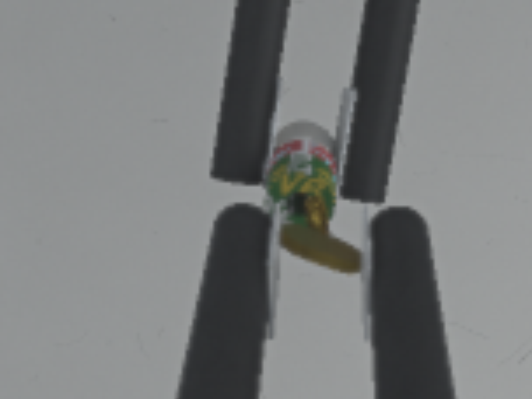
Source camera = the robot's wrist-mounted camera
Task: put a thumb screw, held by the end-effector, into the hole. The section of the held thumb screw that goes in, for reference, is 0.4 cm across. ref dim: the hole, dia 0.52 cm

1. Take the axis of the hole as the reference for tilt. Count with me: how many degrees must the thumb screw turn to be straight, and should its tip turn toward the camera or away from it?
10.4 degrees, toward the camera.
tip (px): (315, 204)
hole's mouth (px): (299, 204)
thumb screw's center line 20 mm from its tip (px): (319, 238)
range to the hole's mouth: 21.5 cm
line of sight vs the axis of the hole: 27.4°
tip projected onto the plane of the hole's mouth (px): (315, 203)
